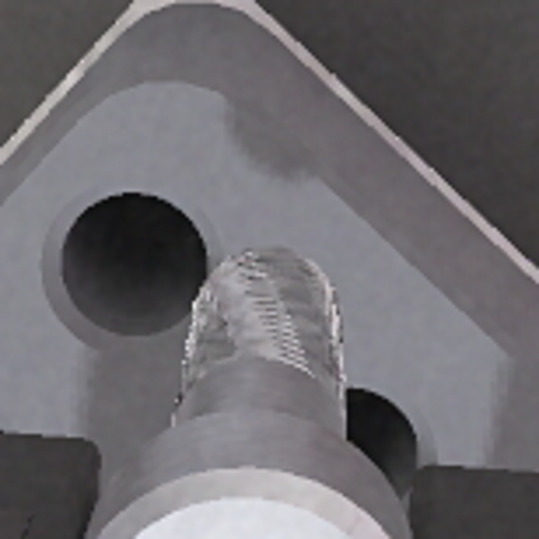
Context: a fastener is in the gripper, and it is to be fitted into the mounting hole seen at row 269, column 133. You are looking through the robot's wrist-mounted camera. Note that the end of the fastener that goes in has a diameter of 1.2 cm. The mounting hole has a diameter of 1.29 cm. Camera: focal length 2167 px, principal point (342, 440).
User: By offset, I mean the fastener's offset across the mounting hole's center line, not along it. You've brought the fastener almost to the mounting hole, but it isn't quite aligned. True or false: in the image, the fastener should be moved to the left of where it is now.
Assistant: True
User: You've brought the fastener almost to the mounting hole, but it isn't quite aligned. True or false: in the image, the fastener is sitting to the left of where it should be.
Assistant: False
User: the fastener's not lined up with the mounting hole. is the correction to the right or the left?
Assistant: to the left
